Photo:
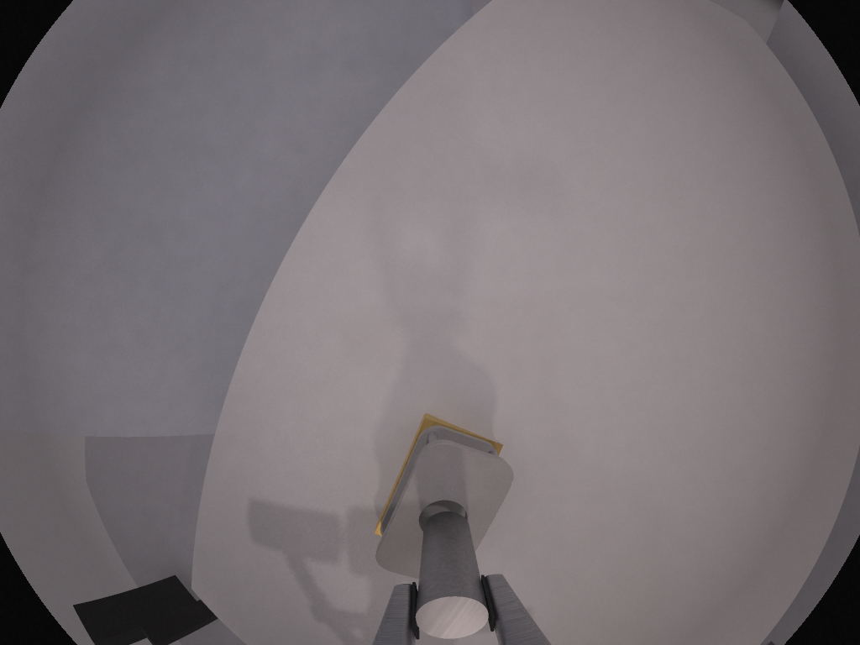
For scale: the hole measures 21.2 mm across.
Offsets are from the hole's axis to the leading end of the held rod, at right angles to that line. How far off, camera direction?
4.4 mm too far from the camera.

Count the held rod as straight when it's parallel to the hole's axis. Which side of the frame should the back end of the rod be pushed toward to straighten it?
Right

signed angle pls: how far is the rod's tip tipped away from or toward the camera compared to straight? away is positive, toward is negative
+5°
